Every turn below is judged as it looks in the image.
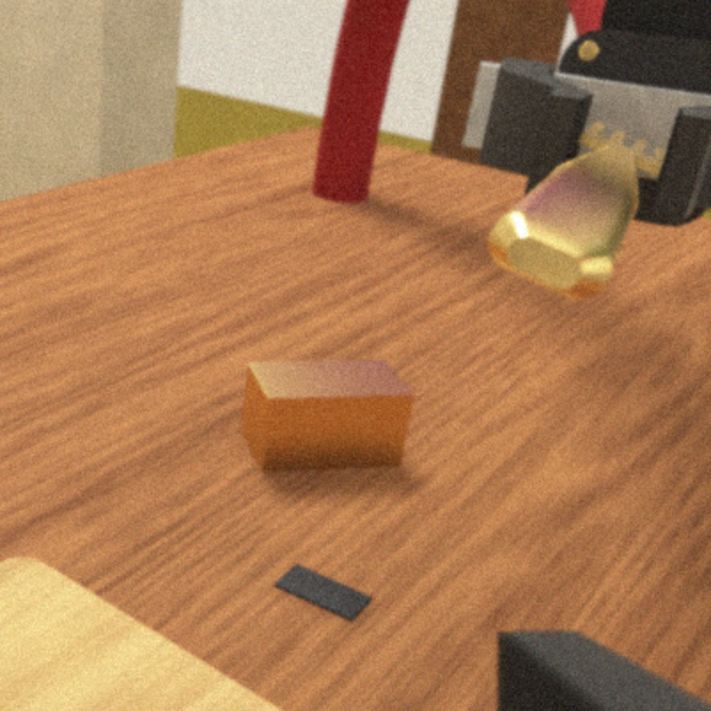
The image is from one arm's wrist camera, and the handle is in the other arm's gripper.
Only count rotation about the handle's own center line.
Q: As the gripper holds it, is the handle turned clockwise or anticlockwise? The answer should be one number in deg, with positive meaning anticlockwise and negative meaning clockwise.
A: -13

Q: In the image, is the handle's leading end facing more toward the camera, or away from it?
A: toward
